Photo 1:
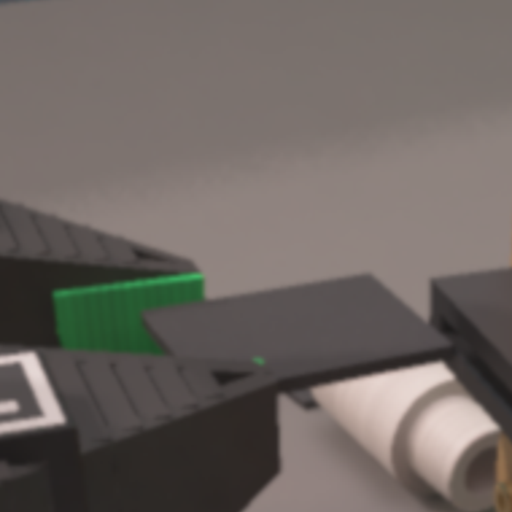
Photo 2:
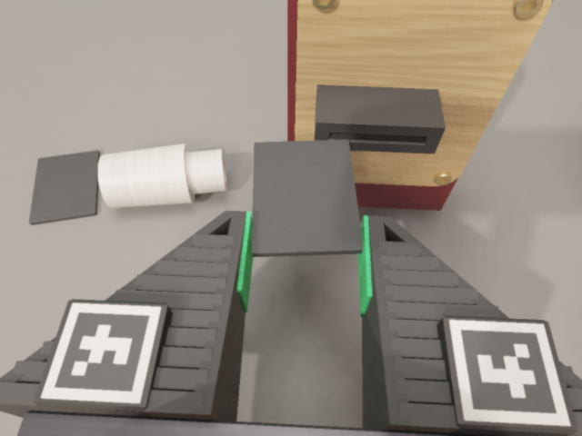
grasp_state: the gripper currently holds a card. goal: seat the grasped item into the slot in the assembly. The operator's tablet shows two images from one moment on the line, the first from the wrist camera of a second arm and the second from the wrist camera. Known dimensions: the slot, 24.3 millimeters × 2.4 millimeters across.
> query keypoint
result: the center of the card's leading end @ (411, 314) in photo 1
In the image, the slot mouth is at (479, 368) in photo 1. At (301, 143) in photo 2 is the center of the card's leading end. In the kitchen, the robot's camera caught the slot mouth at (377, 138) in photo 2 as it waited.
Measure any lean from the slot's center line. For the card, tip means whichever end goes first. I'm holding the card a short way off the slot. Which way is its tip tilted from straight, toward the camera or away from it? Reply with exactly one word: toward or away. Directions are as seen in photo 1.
away
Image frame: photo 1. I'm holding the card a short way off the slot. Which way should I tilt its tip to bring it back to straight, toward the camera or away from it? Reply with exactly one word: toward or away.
toward
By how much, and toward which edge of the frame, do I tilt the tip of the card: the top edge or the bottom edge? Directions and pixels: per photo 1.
2.0° toward the bottom edge
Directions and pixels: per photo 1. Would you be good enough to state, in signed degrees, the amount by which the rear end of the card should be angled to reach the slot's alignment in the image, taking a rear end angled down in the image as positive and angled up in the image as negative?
-2.0°
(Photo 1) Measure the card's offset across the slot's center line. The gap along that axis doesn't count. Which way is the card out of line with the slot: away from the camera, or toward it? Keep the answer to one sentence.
It is out of line away from the camera.
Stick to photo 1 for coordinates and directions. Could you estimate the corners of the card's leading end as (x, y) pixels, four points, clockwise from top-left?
(371, 272), (454, 344), (454, 360), (371, 287)
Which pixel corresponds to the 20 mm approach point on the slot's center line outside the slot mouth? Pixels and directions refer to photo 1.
(320, 393)
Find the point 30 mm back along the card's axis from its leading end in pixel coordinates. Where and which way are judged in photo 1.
(188, 355)
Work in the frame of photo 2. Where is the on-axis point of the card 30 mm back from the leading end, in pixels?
(307, 245)
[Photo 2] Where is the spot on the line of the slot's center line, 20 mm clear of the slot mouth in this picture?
(382, 203)
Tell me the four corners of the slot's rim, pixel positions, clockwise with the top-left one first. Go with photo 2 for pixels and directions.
(329, 133), (426, 137), (424, 144), (328, 140)
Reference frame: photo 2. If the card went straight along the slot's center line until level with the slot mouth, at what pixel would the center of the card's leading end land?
(301, 139)
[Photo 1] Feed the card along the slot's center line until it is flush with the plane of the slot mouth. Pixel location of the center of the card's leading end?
(418, 313)
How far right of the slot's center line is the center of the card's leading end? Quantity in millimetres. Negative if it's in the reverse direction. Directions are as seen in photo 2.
-19.2
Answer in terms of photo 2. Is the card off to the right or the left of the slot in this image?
The left
